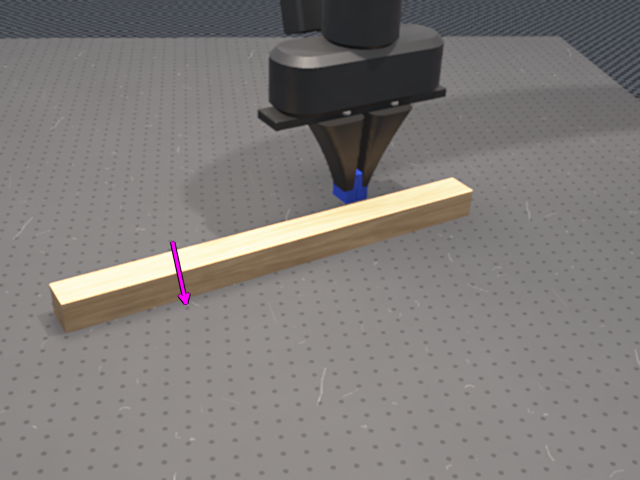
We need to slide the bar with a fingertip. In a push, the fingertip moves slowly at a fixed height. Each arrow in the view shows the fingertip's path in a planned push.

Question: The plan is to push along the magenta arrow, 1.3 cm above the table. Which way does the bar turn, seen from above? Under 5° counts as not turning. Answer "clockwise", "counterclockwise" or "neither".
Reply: counterclockwise
